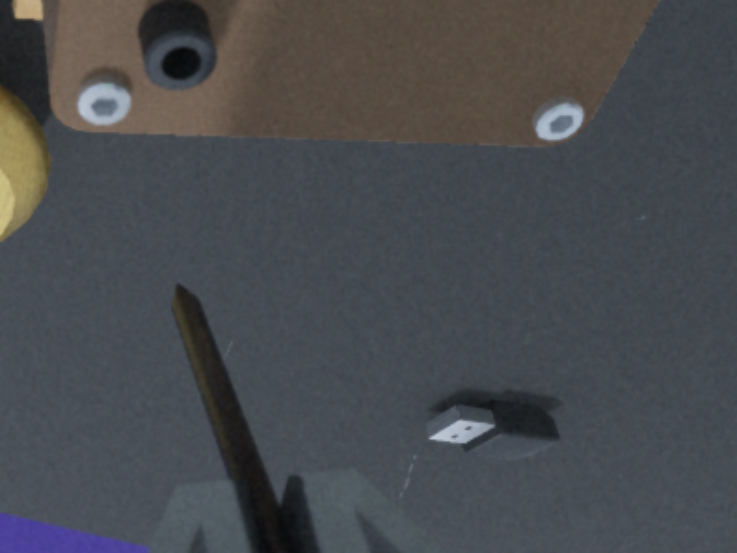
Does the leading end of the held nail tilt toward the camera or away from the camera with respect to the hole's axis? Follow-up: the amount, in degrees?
20° away

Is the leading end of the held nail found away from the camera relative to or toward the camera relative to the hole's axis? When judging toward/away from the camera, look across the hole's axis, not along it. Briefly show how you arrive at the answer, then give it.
Leading end at (178, 285), hole at (181, 63)
Gap along the axis ≈ 11.1 mm
Pushed straight in, it lands at (164, 209)
Its miss has a component of 138.6 px away from the camera
Scale that way ≈ 7.2 px/mm
Offset = 138.6 / 7.2 = 19.2 mm
=> Away

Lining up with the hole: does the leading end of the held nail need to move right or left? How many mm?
4.8 mm right

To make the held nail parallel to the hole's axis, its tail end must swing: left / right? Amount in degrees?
5° left
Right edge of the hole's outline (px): (201, 59)
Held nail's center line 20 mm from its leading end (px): (218, 395)
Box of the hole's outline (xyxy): [161, 46, 201, 80]
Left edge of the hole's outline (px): (161, 67)
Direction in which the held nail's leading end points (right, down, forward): [-0.16, -0.44, 0.88]
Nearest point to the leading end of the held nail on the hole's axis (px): (199, 139)
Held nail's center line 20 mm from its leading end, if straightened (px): (209, 451)
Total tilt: 20°
